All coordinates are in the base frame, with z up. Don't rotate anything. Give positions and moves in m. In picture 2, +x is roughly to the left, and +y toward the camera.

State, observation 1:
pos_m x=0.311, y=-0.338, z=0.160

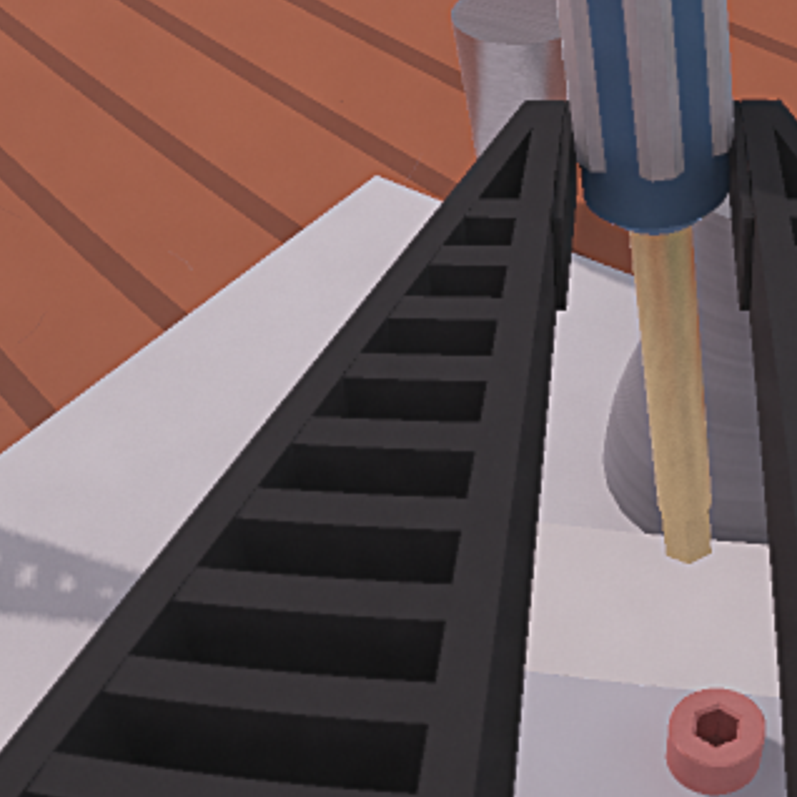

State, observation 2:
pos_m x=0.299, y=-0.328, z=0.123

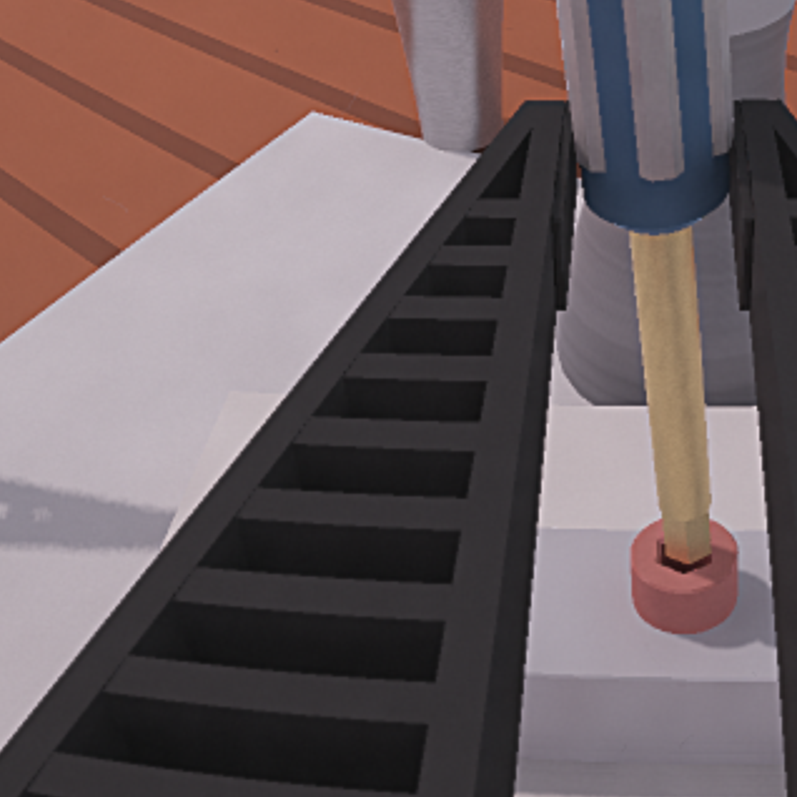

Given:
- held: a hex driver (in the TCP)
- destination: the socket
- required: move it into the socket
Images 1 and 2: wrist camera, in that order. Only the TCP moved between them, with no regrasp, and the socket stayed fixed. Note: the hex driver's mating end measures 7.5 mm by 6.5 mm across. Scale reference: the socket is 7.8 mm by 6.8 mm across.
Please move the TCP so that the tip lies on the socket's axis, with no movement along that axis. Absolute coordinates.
x=0.300, y=-0.329, z=0.123

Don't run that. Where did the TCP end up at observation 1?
x=0.311, y=-0.338, z=0.160
